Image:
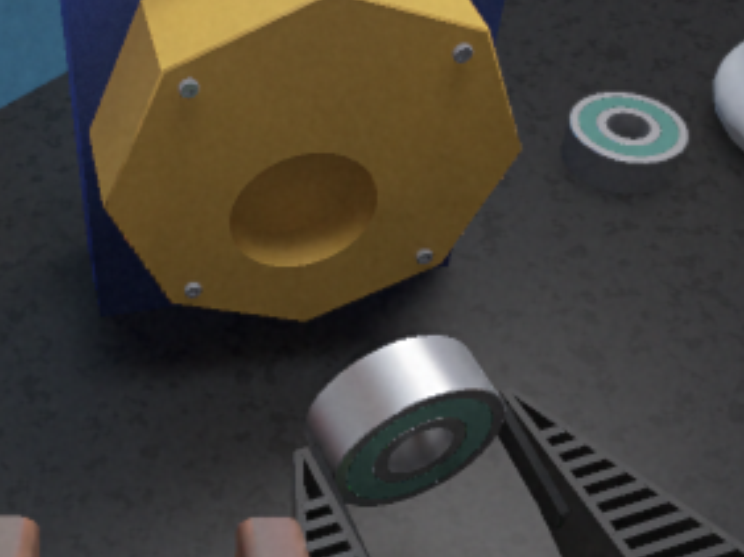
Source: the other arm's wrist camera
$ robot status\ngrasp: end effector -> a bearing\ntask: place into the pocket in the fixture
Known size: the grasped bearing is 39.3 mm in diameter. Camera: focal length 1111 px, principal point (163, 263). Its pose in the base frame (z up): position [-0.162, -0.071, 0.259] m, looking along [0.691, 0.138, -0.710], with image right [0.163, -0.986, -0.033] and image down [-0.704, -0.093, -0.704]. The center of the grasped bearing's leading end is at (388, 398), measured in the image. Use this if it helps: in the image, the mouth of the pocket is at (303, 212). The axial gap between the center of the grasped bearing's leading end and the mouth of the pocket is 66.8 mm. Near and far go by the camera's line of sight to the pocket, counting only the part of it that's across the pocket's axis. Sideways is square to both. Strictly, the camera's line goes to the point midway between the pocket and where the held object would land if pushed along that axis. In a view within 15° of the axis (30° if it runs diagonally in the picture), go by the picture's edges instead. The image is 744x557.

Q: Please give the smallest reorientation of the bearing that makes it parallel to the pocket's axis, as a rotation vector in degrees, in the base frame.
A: [-1, 2, -10]
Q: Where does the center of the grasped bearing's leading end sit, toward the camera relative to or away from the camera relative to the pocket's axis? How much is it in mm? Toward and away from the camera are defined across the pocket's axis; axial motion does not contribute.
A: 5 mm toward
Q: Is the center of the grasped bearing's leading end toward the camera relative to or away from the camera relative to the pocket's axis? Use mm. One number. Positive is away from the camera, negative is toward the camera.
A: -5
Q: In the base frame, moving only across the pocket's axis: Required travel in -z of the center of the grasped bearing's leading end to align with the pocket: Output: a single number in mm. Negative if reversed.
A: 6
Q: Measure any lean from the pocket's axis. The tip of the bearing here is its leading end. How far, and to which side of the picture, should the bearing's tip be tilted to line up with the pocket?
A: 8° to the right
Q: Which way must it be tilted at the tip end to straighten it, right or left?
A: right
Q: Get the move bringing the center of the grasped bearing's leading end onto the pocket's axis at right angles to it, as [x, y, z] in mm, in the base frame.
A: [-0.3, 0.9, -6.1]
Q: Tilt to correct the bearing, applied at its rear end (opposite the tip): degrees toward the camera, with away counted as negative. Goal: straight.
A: 6°
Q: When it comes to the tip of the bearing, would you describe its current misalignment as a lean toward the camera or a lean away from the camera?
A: Toward
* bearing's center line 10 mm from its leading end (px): (410, 435)
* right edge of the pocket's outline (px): (375, 184)
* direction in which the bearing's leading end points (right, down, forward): [-0.33, -0.69, 0.64]
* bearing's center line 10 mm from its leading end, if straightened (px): (403, 435)
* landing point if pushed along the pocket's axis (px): (308, 194)
